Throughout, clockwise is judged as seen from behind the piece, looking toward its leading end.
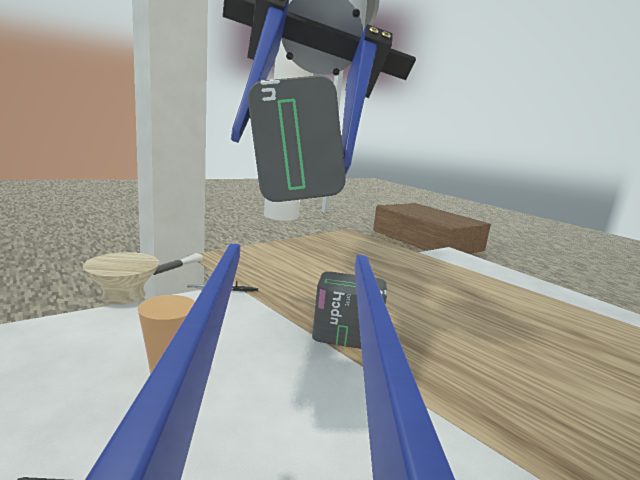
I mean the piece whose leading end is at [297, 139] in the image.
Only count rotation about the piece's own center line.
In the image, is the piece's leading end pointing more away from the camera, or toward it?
Toward
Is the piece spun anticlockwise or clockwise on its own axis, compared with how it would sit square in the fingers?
Clockwise
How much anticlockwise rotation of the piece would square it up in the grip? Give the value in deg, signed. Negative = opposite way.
+23
